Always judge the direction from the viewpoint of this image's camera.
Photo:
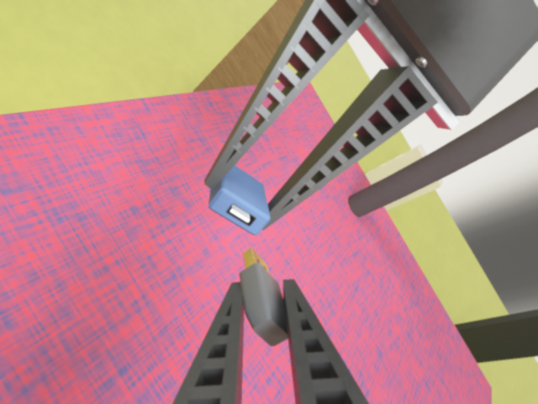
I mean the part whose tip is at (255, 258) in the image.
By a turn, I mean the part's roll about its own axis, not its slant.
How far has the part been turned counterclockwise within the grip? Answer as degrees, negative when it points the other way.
31
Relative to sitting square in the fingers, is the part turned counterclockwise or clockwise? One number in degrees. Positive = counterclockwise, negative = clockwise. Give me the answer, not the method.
31
